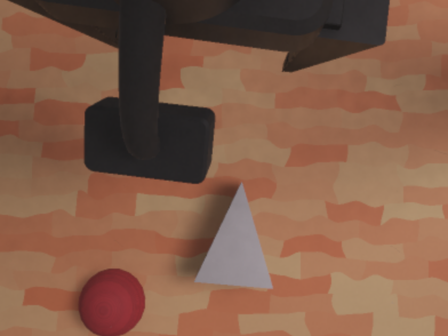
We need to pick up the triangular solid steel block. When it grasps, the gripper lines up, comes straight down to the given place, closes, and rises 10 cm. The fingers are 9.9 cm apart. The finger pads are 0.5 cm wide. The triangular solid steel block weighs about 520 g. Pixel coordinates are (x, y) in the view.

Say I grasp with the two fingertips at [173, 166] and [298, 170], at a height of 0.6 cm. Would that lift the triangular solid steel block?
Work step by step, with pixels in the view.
Way in: clear.
Between the pads: nothing. They close 0.8 cm to the side of it.
Answer: No.
